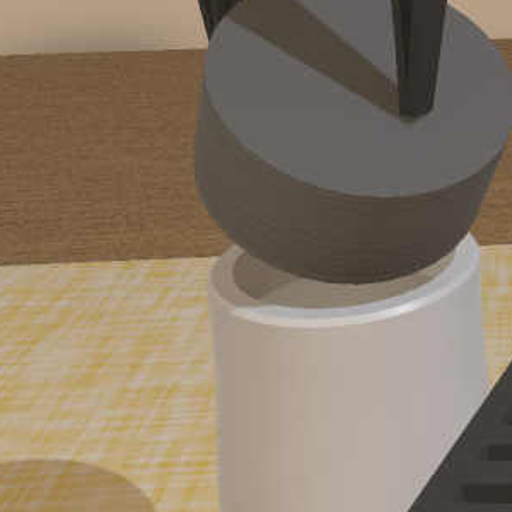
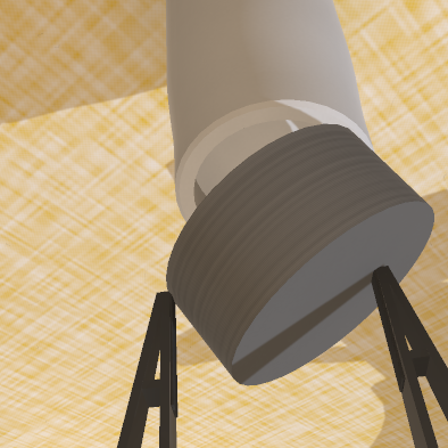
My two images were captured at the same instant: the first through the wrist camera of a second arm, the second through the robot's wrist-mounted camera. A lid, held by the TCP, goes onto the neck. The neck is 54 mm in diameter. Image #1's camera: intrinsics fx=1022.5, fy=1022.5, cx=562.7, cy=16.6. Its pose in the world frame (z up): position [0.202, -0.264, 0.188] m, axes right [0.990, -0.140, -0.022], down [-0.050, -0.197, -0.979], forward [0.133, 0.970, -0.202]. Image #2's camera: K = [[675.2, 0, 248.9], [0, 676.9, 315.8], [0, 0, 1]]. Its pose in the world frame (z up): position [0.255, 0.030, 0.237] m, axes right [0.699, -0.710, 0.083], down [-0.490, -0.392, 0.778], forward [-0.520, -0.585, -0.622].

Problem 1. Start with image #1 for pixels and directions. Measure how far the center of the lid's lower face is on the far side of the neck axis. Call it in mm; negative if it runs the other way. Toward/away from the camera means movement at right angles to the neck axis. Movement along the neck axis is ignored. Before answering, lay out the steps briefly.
Image #1: leading end at [344, 162], neck at [346, 256]
Image #2: leading end at [267, 224], neck at [277, 191]
Let g be the gap along the axis, d the offset away from image #1's camera, and s the offset to the right in image #1
s ≈ 0.9 mm
In image #1 it looks 18.6 mm out along the axis: 0.91 g + 0.41 d = 18.6
In image #2 it looks 7.4 mm out along the axis: 0.66 g - 0.56 d - 0.5 s = 7.4
Solving: g = 17.5 mm, d = 6.6 mm
Answer: 6.6
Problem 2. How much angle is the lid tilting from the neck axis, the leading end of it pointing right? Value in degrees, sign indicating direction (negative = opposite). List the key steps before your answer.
Leading end at [344, 162]
20 mm back along its center line: [361, 95]
If it were straight, that would be at [337, 68]
The difference has a component of 21.5 px right
At about 5.18 px/mm, that's 21.5 / 5.18 = 4.2 mm
Its tail end leans asin(4.2 / 20) = 12° that way, so its leading end points left
Answer: -12
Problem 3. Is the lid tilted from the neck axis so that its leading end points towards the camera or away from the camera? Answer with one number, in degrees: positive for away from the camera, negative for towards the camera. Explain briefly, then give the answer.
If it were straight, the lid would be seen about 71° from end-on
It's seen about 41° from end-on
Its tail end leans 71 - 41 = 30° towards the camera, so its leading end points away from the camera
Answer: 30
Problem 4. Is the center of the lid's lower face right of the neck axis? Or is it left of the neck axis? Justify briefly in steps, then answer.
Leading end at [344, 162], neck at [346, 256]
Gap along the axis ≈ 17.5 mm
Pushed straight on, it lands at [349, 242]
Its miss has a component of 4.7 px right
Scale that way ≈ 4.99 px/mm
Offset = 4.7 / 4.99 = 0.9 mm
Answer: right
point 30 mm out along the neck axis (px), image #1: [336, 113]
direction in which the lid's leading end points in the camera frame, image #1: [-0.30, 0.74, 0.61]
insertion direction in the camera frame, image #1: [0.02, 0.98, 0.20]
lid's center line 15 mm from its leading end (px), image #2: [305, 267]
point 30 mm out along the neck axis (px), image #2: [291, 275]
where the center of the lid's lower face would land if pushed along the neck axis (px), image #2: [260, 177]
